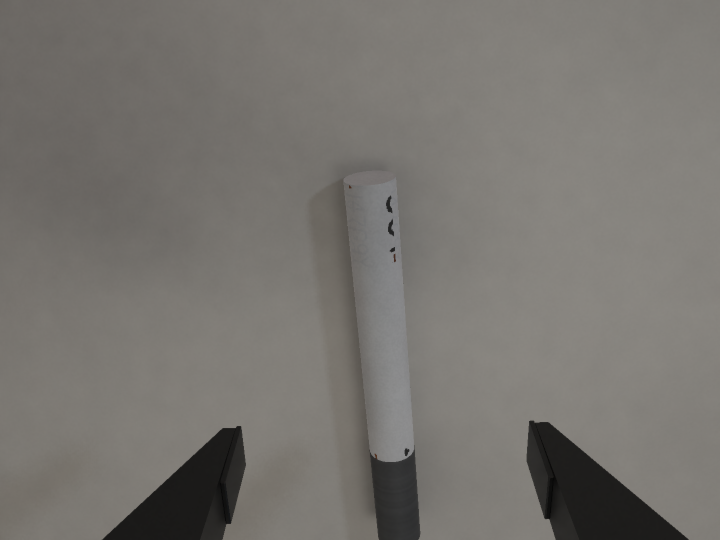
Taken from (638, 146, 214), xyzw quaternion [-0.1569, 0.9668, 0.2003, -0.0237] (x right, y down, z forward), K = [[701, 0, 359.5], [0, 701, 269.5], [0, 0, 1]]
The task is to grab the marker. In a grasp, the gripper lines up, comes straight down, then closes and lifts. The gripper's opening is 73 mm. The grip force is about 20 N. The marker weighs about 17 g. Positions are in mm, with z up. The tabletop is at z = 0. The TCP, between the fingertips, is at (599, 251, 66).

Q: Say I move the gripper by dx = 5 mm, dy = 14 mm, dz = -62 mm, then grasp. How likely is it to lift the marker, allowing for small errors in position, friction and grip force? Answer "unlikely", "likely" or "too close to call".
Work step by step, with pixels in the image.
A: Open fingertips: (250, 361) and (462, 356)
Their height above the table: 4 mm
Way in: clear.
The fingers overlap it by 12 mm from their tips.
Width at the pads: 16 mm
Once gripped, the pads press on it head-on.
Weight: about 17 g
Center of mass: (386, 376), 5 mm horizontally from the middle of where it's gripped
The pads can hold that.
Answer: likely
